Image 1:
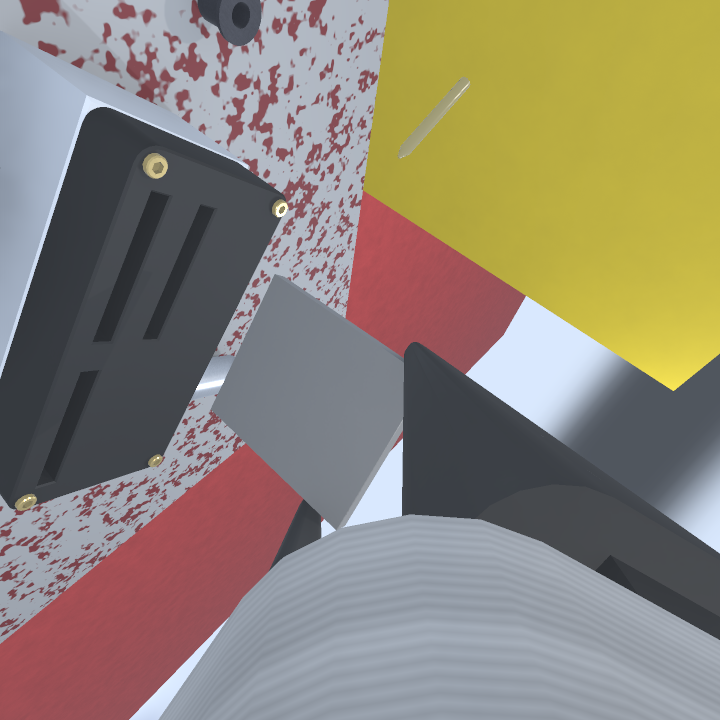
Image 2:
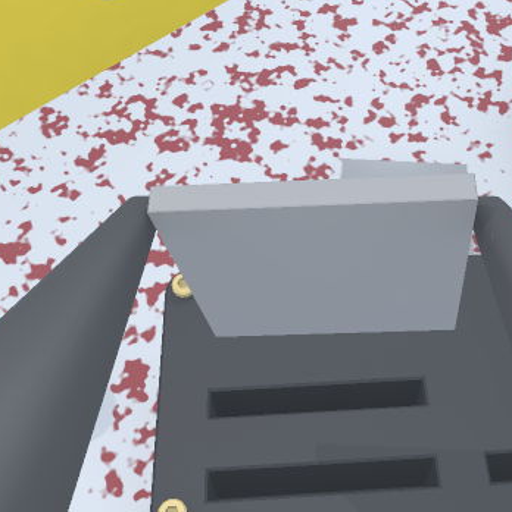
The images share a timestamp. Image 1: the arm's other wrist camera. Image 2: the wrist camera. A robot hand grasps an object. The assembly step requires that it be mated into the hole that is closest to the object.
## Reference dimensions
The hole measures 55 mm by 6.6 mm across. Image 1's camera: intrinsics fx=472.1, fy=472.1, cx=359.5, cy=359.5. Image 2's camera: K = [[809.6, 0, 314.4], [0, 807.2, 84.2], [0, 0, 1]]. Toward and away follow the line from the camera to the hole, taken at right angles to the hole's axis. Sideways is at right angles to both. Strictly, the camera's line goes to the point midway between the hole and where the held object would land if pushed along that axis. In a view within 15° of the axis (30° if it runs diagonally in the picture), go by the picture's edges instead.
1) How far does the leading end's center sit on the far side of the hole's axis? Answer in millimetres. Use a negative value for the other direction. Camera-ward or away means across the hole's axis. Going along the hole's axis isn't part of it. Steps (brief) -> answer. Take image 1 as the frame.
Image 1: leading end at (246, 344), hole at (178, 277)
Image 2: leading end at (334, 323), hole at (317, 397)
Let g be the gap along the axis, d the offset away from image 1's camera, and s the offset downward in image 1
s ≈ 1.8 mm
In image 1 it looks 30.2 mm out along the axis: 0.76 g + 0.65 d = 30.2
In image 2 it looks 15.6 mm out along the axis: 0.34 g + 0.86 d - 0.39 s = 15.6
Solving: g = 35.5 mm, d = 4.9 mm
Answer: 4.9
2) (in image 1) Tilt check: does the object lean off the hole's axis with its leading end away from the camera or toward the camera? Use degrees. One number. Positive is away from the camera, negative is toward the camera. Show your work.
If it were straight, the object would be seen about 60° from end-on
It's seen about 53° from end-on
Its rear end leans 60 - 53 = 7° toward the camera, so its leading end points away from the camera
Answer: 7
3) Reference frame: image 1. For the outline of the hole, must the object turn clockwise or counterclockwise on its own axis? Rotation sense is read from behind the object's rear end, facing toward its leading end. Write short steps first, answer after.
Across its leading end, its midline runs from (215, 408) to (279, 275)
Matched to the hole, that would run from (218, 408) to (276, 274)
So it's rolled about 3° clockwise
Answer: Counterclockwise
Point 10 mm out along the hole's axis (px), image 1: (195, 293)
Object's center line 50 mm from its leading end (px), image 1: (351, 431)
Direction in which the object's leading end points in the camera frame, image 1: [-0.73, -0.53, 0.43]
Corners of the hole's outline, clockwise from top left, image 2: (209, 390), (423, 378), (426, 404), (209, 417)
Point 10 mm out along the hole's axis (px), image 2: (317, 382)
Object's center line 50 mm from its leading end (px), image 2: (316, 226)
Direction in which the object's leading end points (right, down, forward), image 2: [0.08, 0.58, 0.81]
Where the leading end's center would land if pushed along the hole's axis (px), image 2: (331, 383)
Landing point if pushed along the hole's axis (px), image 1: (181, 287)
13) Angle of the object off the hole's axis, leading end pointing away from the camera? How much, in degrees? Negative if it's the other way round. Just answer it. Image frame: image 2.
6
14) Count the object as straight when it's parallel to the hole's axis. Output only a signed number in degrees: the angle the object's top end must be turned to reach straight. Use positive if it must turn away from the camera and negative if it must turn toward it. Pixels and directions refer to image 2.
6
